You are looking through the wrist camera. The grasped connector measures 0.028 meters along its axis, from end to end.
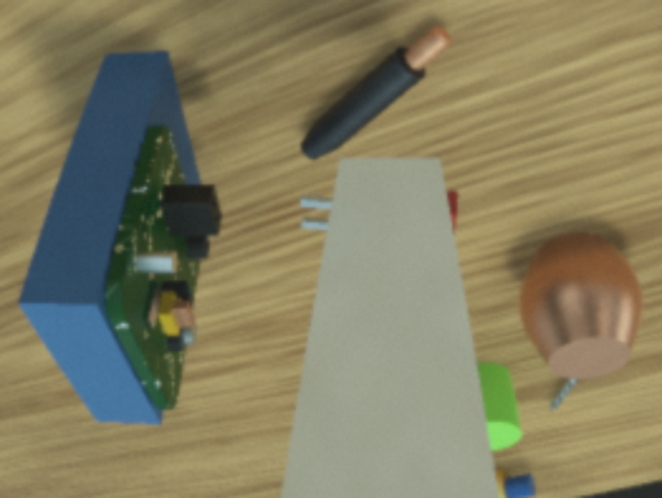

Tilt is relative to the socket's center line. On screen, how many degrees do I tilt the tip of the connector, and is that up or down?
6°, down
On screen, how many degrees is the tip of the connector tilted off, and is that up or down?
6°, up
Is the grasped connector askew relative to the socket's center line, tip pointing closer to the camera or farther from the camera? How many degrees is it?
Farther, 3°
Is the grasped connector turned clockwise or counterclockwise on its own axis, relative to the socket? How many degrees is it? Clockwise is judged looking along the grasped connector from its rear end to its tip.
Can't tell exactly from this view: probably between 18° clockwise and 15° counterclockwise. I'd look again from closer, or from another side.
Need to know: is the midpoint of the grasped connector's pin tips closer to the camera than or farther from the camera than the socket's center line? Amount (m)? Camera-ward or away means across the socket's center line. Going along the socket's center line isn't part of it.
Unclear from this view: somewhere between 0.0360 m closer and 0.0250 m closer. I'd look again from closer, or from another side.
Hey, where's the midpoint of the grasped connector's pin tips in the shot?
(301, 211)
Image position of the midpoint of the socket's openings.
(216, 210)
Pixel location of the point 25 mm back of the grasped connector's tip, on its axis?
(439, 224)
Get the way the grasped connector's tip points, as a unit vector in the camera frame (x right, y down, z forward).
[-0.99, -0.10, 0.05]
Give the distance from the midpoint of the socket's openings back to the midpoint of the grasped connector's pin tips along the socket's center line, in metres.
0.0221 m
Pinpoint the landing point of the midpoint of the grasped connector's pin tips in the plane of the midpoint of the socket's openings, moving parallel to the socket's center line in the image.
(183, 211)
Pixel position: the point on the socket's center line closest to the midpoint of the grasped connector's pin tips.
(316, 209)
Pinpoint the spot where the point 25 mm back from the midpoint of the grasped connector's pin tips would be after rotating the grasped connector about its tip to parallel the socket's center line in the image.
(440, 211)
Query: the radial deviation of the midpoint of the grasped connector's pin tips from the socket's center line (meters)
0.0281 m
